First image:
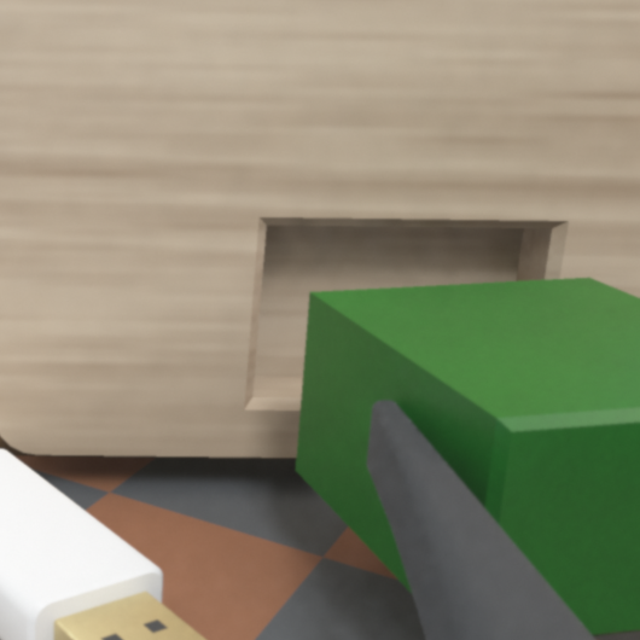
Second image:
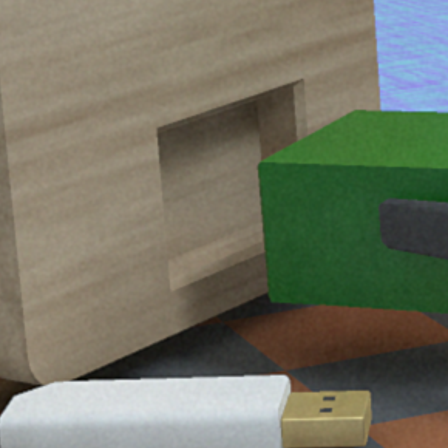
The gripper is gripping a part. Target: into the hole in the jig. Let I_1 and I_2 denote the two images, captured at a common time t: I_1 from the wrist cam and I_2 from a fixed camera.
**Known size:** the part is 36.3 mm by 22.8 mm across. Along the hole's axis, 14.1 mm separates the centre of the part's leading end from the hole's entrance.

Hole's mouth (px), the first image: (402,317)
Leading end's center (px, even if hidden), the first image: (438,371)
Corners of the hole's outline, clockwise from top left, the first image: (268,227), (557,230), (529,404), (254,400)
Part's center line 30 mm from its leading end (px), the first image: (597,477)
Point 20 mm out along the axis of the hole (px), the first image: (457,370)
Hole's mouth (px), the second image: (239,181)
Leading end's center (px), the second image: (309,202)
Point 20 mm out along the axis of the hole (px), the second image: (337,191)
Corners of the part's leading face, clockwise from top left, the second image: (257,166), (347,116), (357,235), (268,294)
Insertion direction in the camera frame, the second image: [-0.77, -0.07, 0.63]
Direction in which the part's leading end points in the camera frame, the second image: [-0.87, -0.03, 0.49]
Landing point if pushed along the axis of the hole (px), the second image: (240,195)
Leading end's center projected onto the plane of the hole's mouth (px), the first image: (401,334)
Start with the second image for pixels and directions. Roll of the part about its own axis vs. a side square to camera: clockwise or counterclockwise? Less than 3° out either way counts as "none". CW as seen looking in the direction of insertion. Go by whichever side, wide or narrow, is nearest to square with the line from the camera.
Counterclockwise
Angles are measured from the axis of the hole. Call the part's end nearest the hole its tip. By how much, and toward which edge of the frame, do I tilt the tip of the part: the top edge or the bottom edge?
3° toward the top edge
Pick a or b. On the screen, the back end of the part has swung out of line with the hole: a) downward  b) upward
b
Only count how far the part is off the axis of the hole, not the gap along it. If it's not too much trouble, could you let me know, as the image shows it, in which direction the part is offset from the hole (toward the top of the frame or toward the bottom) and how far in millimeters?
Toward the bottom of the frame, 2 mm
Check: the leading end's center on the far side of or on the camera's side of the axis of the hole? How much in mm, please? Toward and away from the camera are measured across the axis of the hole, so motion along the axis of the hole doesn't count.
Far side, 1 mm
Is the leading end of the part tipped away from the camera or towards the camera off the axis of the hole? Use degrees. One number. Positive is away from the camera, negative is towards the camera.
-9
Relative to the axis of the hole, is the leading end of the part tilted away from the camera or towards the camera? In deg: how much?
Towards, 9°
